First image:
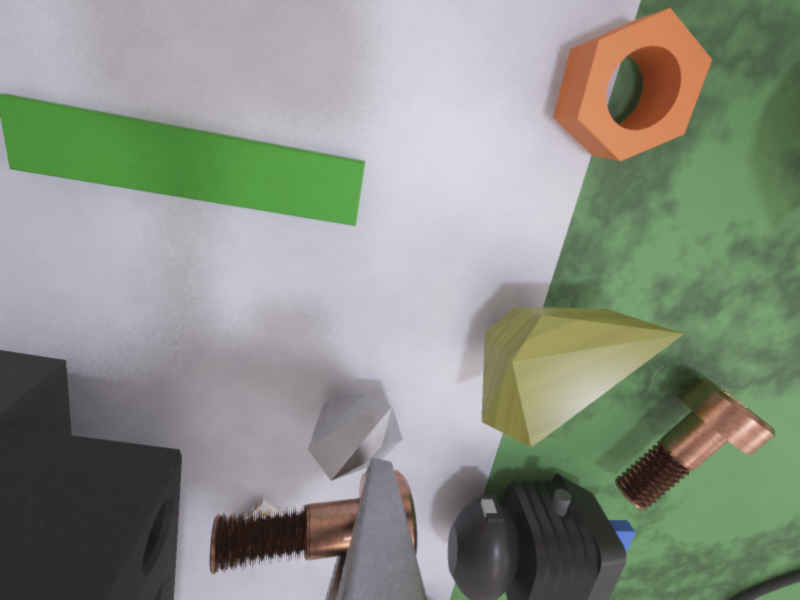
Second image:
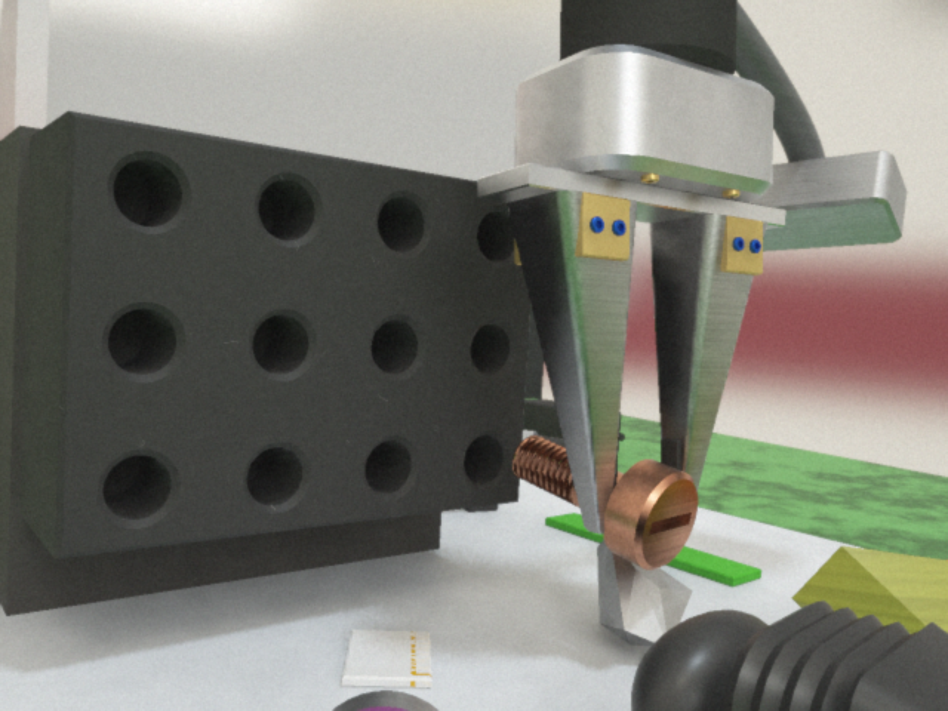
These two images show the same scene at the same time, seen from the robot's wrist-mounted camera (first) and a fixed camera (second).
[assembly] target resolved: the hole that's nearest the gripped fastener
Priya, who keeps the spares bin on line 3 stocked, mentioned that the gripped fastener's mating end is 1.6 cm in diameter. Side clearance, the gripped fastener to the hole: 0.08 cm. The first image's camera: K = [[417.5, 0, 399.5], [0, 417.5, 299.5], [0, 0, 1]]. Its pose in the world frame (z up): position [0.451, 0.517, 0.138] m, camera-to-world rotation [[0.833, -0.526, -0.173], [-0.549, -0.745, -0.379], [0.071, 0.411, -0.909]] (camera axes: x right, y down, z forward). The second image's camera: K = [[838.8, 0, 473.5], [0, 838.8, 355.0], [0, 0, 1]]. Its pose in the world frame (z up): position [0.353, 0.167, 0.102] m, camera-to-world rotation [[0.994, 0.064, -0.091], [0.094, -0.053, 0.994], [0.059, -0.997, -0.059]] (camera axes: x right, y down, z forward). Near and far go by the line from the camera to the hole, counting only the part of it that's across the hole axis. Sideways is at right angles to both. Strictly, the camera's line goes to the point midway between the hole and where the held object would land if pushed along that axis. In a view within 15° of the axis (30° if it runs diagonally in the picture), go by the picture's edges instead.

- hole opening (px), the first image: (159, 533)
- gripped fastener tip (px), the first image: (213, 543)
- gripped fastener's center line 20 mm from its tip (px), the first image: (285, 534)
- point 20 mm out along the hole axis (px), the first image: (228, 540)
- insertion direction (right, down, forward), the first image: [-0.97, -0.19, -0.16]
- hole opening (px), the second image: (487, 460)
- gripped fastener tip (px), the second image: (527, 456)
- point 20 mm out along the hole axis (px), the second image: (524, 471)
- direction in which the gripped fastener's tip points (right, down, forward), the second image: [-0.67, -0.25, 0.70]
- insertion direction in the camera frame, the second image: [-0.60, -0.08, 0.79]
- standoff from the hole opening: 16.7 mm
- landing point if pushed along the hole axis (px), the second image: (496, 448)
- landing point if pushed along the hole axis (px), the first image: (153, 537)
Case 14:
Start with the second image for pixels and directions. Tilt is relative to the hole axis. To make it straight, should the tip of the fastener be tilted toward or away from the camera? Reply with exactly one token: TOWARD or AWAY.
AWAY
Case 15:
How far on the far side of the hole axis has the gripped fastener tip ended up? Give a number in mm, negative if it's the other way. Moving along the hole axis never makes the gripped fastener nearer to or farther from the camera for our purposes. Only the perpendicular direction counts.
2.7
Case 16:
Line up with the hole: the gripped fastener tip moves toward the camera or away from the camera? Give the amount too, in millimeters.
2.7 mm toward
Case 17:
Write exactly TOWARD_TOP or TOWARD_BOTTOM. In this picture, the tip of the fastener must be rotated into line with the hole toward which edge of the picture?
TOWARD_BOTTOM
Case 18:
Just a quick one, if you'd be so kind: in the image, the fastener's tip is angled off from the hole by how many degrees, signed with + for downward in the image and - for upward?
-7°
